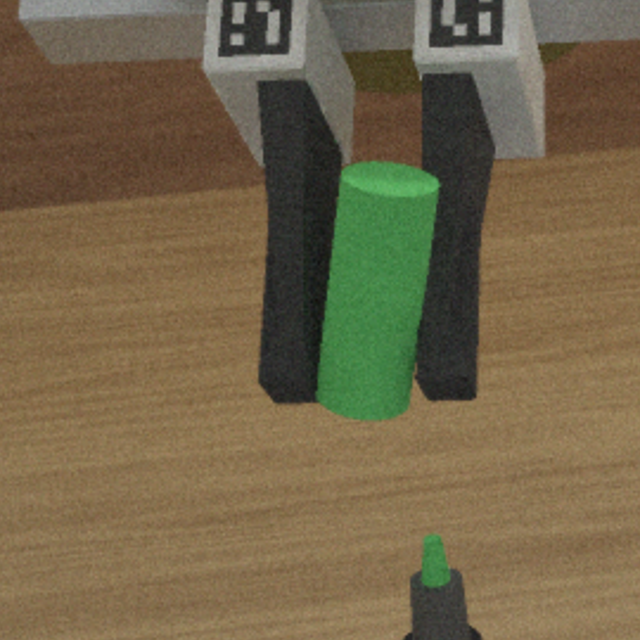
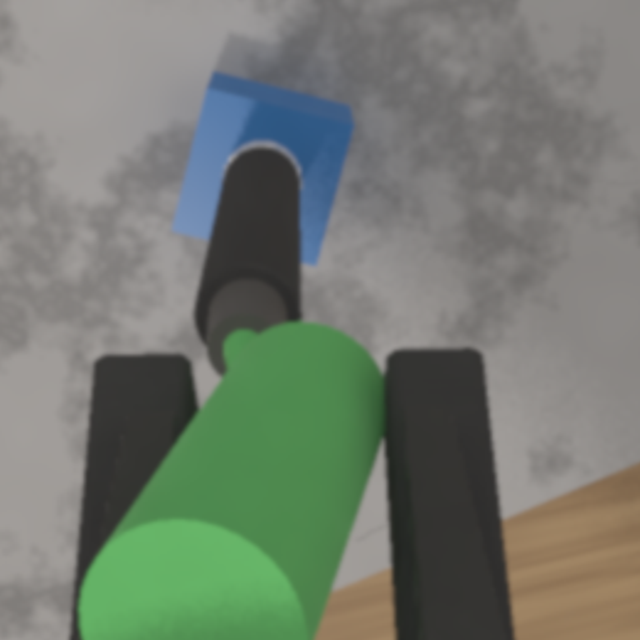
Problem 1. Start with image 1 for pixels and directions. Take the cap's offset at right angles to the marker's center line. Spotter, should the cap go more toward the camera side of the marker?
No

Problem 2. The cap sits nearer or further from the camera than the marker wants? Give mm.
Nearer, 8.1 mm.

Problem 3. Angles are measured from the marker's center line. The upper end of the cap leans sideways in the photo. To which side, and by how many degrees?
Right, 12°

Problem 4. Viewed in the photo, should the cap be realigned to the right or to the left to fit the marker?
Right

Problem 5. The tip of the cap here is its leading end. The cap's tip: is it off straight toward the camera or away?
Away, by 3°.
